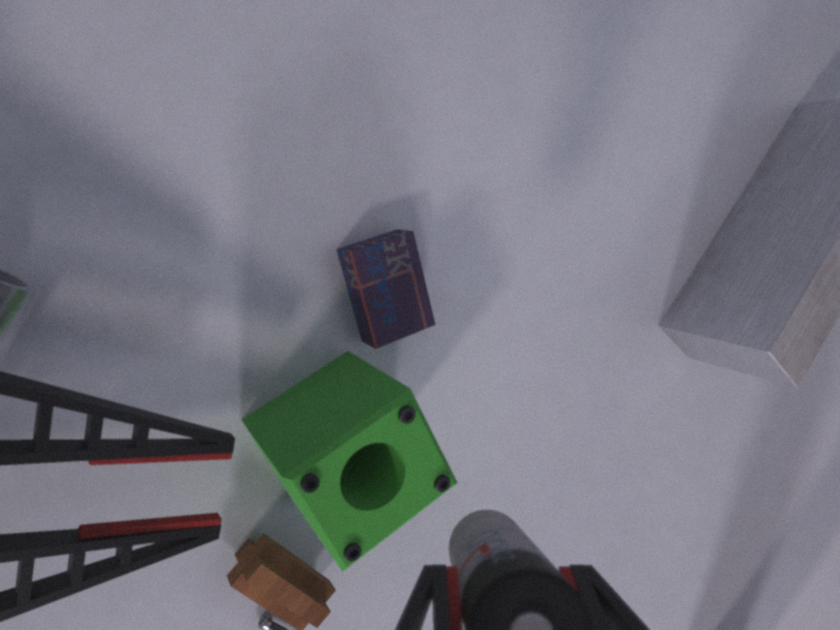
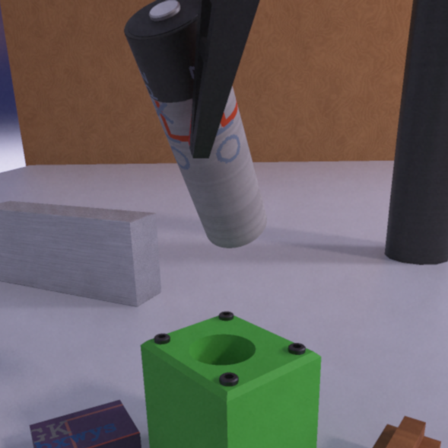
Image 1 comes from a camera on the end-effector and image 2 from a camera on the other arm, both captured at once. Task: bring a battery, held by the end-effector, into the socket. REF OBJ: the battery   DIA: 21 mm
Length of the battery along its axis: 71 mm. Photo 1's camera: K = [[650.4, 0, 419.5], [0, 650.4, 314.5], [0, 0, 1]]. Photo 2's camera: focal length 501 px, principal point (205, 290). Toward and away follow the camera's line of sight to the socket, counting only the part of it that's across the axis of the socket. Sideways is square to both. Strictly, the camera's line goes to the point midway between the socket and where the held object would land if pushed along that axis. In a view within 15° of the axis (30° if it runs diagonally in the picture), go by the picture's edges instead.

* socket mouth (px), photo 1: (373, 476)
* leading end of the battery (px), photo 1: (487, 549)
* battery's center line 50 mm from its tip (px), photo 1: (513, 601)
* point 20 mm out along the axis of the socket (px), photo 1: (402, 504)
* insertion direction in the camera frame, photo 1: [-0.46, -0.17, 0.87]
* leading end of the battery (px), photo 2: (236, 225)
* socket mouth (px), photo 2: (222, 348)
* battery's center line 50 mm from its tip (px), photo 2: (191, 91)
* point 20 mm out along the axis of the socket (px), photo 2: (220, 291)
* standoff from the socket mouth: 36 mm
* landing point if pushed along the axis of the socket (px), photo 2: (237, 323)
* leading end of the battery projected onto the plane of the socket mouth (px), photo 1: (424, 494)
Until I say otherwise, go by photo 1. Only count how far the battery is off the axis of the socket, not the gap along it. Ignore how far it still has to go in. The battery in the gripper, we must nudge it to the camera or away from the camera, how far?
To the camera, 19 mm.
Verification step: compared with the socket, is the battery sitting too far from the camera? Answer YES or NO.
YES
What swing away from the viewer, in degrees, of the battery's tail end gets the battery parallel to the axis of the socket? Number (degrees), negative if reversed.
33
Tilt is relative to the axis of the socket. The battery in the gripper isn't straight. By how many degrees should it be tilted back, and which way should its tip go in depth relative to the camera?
33°, tip toward the camera
